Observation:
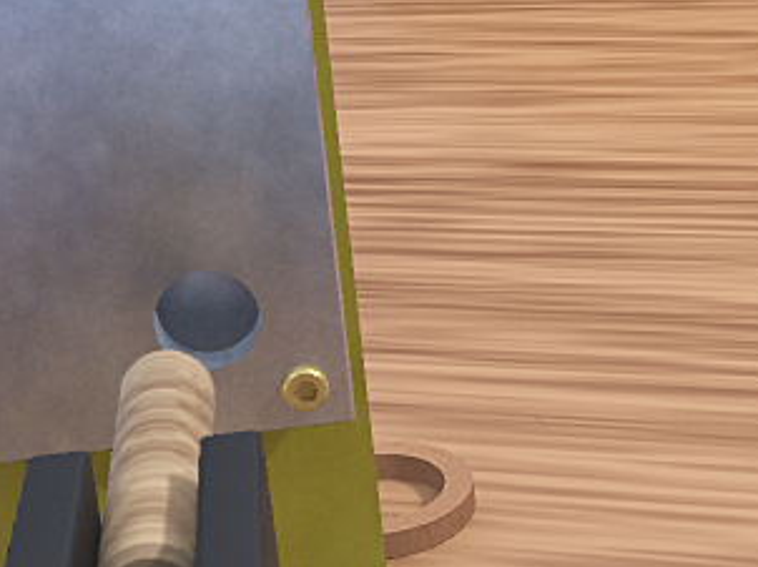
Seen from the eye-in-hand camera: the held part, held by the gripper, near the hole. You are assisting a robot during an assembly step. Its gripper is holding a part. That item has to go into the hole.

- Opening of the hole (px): (207, 320)
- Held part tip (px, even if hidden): (167, 389)
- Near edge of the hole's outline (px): (210, 271)
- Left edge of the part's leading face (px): (130, 387)
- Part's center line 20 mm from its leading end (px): (161, 472)
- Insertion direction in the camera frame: [-0.06, -0.30, 0.95]
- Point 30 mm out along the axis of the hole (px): (203, 431)
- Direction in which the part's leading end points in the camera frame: [-0.06, -0.30, 0.95]
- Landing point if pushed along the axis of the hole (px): (172, 331)
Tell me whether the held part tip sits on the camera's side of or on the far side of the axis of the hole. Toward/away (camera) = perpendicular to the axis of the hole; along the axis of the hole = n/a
Far side
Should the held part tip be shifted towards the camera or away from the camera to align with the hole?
Towards
